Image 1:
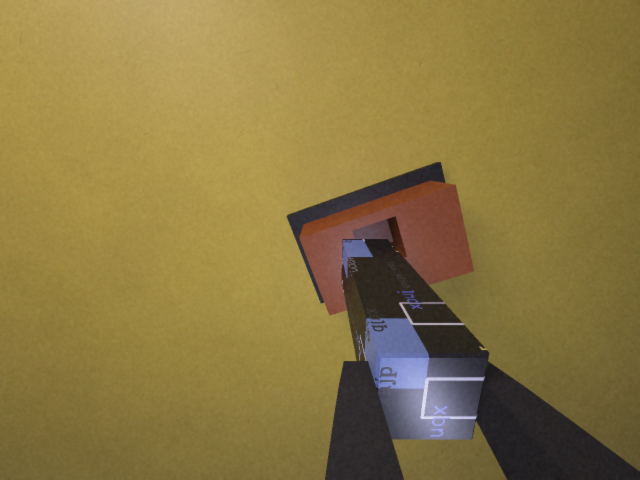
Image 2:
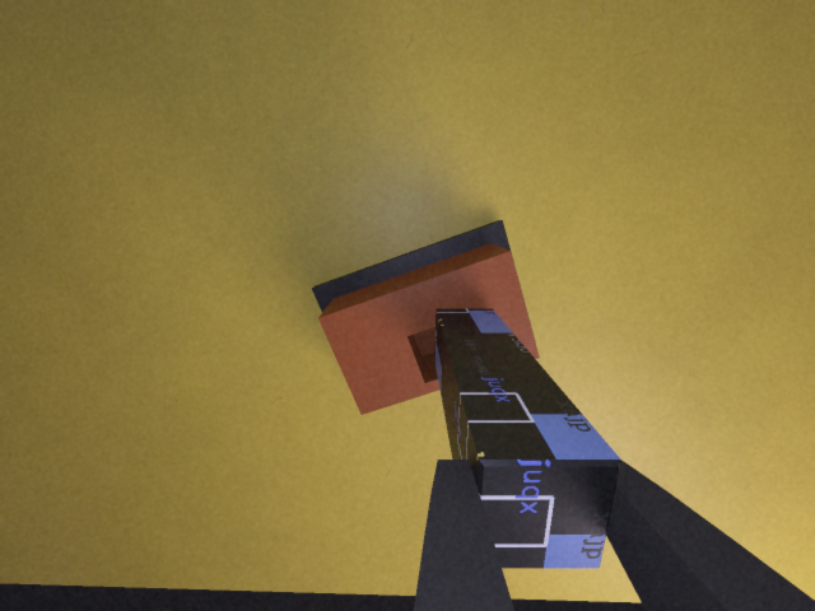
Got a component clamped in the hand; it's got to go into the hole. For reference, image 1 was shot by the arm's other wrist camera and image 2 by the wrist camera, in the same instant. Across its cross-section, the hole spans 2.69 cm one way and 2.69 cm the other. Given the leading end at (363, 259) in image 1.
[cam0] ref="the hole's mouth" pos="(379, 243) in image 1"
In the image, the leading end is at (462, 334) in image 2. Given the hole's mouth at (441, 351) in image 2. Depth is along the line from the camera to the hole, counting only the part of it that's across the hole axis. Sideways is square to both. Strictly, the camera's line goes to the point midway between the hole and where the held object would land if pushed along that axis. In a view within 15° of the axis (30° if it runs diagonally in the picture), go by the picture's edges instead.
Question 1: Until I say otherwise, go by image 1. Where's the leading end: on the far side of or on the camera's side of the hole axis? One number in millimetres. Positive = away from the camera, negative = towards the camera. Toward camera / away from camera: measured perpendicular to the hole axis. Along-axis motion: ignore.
3.4
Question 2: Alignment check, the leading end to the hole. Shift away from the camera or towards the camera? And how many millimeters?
3.4 mm towards
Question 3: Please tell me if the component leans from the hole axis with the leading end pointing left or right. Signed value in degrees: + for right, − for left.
-1
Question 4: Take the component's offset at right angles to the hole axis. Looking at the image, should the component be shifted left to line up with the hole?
No
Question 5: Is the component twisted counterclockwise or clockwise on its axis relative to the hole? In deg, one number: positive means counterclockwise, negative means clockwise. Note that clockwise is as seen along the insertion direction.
-20
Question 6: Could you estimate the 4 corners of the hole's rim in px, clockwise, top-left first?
(351, 230), (395, 216), (407, 256), (365, 270)
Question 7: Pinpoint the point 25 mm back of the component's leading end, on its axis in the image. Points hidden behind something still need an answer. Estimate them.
(371, 275)
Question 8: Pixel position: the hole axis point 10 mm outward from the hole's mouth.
(383, 249)
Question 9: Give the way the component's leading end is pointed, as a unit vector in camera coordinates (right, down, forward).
[0.00, -0.27, 0.96]
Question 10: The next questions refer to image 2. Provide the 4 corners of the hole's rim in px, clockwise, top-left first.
(407, 336), (459, 318), (475, 366), (424, 383)
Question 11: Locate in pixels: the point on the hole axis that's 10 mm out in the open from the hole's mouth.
(444, 360)
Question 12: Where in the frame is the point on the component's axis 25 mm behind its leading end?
(472, 356)
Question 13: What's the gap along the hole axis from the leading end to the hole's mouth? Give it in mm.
1.4 mm
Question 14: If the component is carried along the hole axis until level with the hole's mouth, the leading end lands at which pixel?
(462, 333)
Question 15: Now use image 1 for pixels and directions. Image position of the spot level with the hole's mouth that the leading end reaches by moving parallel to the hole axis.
(363, 258)
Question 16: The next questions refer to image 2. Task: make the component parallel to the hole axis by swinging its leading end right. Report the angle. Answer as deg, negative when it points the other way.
-1
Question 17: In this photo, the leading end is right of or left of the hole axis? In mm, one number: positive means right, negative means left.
12.4
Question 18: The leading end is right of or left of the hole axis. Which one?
Right
